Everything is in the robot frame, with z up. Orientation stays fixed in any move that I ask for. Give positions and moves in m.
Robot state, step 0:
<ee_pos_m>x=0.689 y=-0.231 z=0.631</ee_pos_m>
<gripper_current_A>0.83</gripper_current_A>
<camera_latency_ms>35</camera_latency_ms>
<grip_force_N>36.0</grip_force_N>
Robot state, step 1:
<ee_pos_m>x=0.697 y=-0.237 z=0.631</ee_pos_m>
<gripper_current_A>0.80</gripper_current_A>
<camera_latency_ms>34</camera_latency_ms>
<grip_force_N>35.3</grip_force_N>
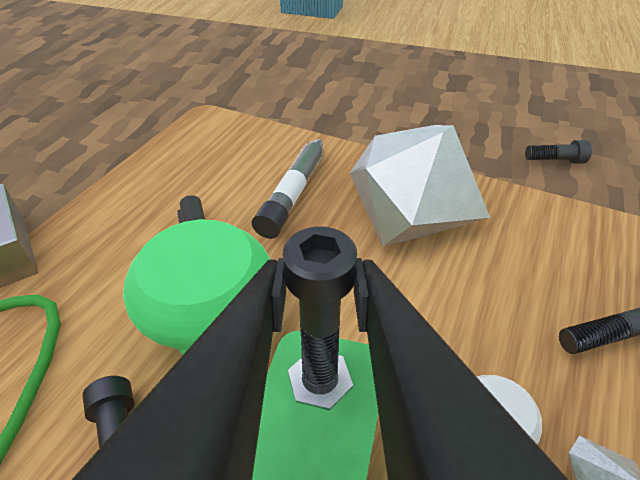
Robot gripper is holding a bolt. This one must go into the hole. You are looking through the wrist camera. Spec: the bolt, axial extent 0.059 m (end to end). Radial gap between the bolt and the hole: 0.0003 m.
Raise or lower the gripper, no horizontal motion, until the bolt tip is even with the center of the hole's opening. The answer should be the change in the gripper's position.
x=0.000 y=0.000 z=-0.004
